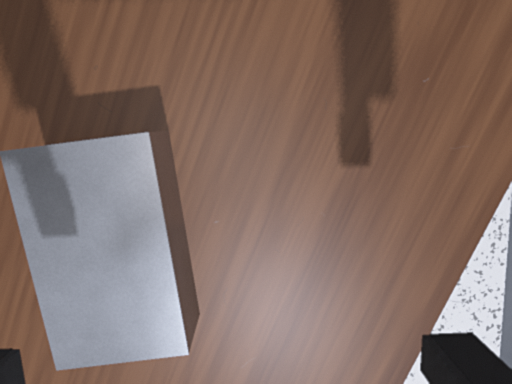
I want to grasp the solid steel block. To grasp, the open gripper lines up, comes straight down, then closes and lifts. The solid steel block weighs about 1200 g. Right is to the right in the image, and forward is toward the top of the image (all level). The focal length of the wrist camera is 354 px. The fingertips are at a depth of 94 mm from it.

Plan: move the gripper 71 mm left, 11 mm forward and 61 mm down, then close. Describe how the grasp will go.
It's held firmly, and lifts cleanly.

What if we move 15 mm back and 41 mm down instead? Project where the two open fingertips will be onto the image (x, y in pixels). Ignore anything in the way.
(95, 329) and (367, 320)

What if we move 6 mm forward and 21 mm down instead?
(62, 305) and (390, 293)

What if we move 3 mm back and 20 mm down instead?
(64, 331) and (390, 319)
